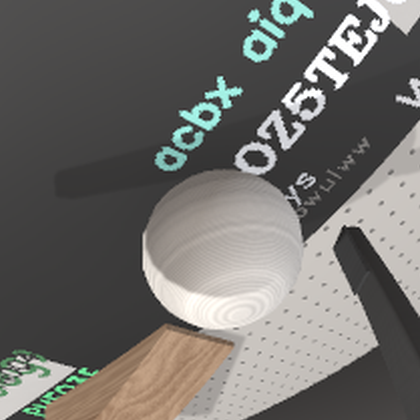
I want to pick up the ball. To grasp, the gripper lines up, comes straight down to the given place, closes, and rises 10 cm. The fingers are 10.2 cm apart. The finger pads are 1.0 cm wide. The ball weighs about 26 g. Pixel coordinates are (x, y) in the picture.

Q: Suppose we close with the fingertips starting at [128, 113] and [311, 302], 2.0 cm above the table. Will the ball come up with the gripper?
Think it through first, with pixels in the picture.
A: Way in: clear.
The fingers overlap it by 2.3 cm from their tips.
Width at the pads: 4.3 cm
Once gripped, the pads press on it head-on.
Weight: about 26 g
Center of mass: [222, 249], 0.7 cm horizontally from the middle of where it's gripped
The pads can hold that.
Answer: Yes
